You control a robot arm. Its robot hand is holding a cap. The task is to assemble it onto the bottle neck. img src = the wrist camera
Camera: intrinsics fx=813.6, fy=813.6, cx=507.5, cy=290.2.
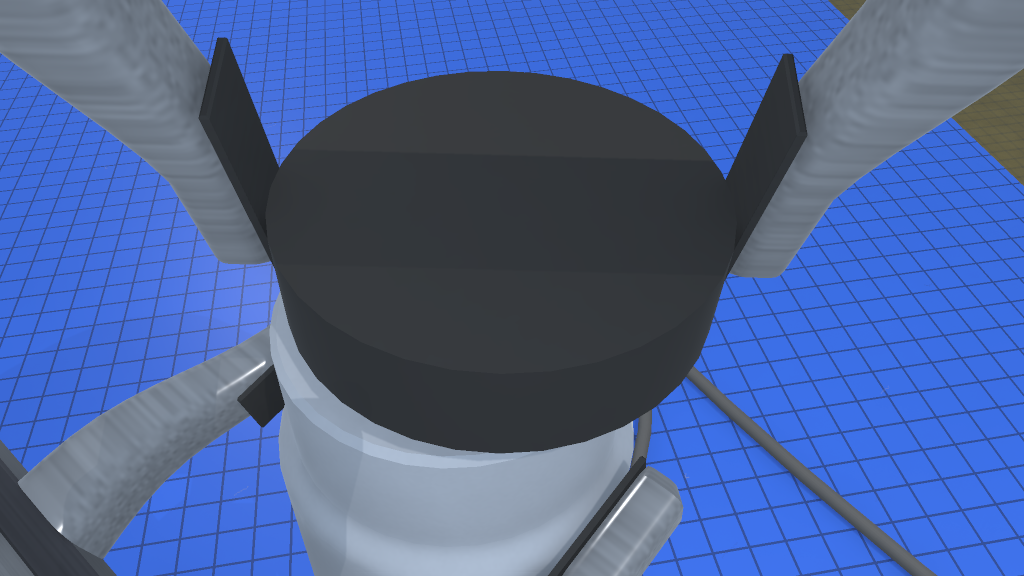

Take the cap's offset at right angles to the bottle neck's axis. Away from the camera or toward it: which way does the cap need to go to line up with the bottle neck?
away
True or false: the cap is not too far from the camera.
True
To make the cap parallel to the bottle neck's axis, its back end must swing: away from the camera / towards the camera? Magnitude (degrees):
0 degrees
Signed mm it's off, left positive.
-5.8 mm
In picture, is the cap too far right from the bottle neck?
Yes
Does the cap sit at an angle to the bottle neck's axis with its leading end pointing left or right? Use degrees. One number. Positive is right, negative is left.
0
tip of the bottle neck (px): (454, 306)
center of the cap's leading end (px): (500, 275)
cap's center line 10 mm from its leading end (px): (501, 214)
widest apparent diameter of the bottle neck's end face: 353 px
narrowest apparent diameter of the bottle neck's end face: 258 px
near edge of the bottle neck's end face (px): (451, 455)
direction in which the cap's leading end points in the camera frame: [-0.03, 0.70, 0.71]
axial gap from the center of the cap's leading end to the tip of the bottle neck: 6.3 mm
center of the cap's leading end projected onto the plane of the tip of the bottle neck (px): (499, 310)
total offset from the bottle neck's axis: 5.9 mm
